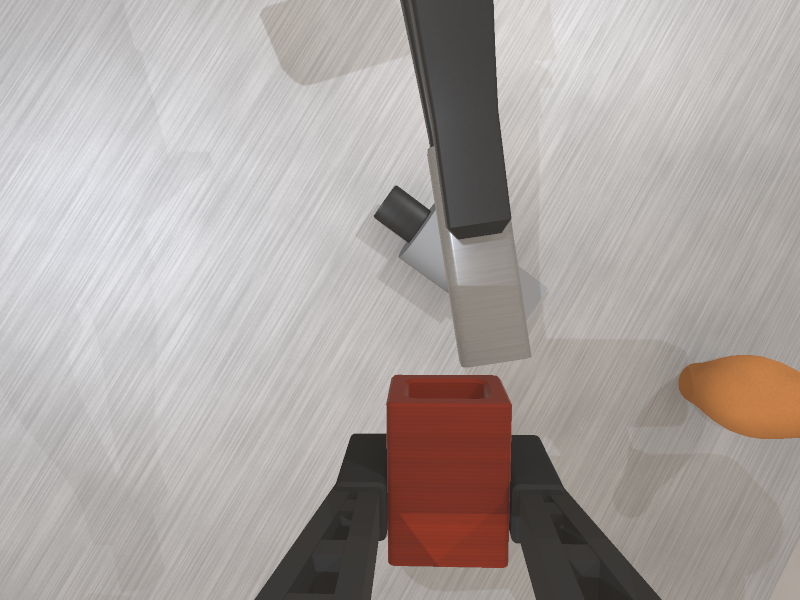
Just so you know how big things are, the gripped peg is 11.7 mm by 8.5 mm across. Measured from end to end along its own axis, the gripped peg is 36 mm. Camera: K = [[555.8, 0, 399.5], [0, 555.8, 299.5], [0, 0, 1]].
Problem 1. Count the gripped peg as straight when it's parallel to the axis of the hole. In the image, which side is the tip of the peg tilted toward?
Right

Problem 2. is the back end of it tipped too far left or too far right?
left

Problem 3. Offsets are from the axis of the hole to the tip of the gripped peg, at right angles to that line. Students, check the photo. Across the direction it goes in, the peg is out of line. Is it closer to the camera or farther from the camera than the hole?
Farther

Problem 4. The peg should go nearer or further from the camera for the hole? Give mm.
Nearer, 12.4 mm.

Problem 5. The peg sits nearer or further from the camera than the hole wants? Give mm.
Further, 12.4 mm.

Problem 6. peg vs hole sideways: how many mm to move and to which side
7.5 mm, left

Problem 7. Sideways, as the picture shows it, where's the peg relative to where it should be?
Too far right

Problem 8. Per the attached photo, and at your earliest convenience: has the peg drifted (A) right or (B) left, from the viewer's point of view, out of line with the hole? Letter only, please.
A

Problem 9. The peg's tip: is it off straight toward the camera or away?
Toward, by 4°.

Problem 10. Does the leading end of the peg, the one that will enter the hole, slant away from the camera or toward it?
toward

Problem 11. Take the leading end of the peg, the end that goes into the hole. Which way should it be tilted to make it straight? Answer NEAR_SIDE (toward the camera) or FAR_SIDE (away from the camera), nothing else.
FAR_SIDE
